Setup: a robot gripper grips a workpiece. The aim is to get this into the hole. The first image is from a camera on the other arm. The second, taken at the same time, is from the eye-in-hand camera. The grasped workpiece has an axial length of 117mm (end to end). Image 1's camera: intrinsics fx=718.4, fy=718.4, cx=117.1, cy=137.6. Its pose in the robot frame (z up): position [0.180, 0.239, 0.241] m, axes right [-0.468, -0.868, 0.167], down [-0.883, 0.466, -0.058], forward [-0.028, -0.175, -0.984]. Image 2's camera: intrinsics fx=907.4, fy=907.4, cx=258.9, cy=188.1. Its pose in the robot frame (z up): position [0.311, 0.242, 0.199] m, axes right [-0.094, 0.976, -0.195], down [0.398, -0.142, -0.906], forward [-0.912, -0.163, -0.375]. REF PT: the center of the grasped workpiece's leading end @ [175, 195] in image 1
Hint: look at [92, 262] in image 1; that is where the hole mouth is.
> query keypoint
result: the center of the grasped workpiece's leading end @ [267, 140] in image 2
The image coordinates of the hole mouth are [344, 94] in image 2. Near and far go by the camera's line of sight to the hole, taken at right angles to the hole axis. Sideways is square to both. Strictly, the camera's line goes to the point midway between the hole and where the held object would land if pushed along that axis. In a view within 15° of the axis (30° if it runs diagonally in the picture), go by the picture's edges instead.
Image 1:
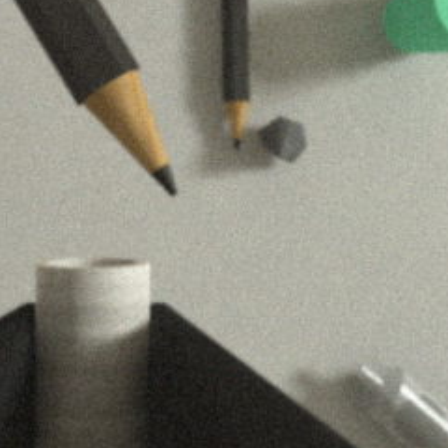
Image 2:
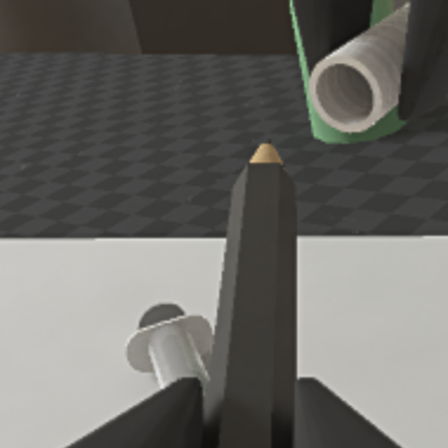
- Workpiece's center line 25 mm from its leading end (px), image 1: [77, 34]
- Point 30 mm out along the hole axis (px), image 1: [92, 17]
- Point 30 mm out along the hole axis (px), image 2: [244, 169]
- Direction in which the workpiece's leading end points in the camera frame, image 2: [0.04, -0.47, 0.88]
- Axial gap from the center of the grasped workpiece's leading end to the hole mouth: 8 mm
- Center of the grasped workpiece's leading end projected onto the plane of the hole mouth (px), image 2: [291, 123]
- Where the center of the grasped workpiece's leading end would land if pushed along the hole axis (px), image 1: [175, 256]

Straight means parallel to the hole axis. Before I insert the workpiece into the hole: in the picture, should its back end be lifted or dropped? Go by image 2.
Lifted

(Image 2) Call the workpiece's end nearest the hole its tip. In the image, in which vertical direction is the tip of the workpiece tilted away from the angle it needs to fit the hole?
Up

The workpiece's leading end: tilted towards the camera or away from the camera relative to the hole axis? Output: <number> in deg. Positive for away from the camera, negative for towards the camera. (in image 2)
25

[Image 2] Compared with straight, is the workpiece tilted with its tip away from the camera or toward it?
It's tilted with its tip away from the camera.

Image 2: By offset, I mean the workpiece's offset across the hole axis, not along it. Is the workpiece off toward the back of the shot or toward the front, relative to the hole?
Toward the back

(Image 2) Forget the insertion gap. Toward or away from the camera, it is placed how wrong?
Too far away from the camera
